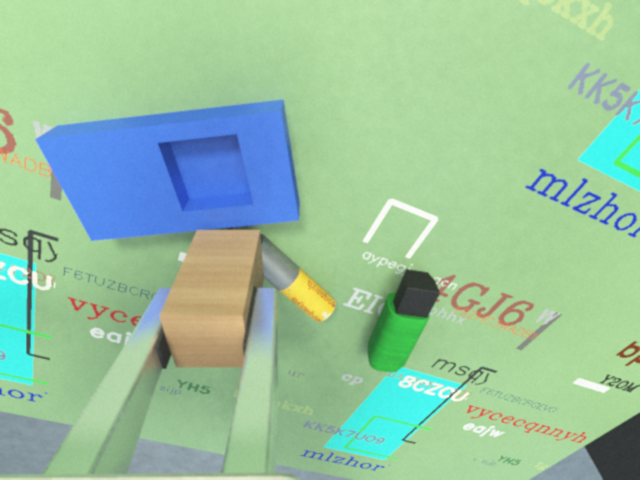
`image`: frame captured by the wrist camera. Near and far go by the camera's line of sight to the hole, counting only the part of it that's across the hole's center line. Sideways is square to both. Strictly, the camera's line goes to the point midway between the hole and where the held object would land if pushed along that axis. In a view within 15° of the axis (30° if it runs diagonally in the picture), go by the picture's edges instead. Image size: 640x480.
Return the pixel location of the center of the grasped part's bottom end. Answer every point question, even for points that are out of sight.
(232, 254)
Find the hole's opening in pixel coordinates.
(208, 175)
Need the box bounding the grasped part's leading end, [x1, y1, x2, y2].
[197, 229, 264, 277]
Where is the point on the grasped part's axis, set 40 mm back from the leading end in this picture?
(210, 330)
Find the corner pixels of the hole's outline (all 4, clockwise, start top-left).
(157, 142), (236, 134), (253, 204), (182, 211)
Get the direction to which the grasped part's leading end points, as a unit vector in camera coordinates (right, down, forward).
[-0.01, -0.58, 0.82]
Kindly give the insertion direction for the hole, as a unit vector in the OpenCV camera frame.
[-0.01, -0.58, 0.82]
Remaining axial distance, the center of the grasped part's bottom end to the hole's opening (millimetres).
2.8 mm
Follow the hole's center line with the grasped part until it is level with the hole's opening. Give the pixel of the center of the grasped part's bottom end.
(233, 250)
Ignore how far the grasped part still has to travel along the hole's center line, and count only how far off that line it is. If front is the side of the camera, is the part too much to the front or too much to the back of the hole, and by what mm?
Too much to the back, 28.9 mm.
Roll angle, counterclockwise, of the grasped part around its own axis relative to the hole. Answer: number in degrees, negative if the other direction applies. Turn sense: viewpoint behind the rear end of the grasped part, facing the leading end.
-7
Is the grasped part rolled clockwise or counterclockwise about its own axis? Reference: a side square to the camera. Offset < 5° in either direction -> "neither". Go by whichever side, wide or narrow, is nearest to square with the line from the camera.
Counterclockwise
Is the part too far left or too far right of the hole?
right
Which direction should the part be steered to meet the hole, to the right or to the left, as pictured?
It should be steered to the left.
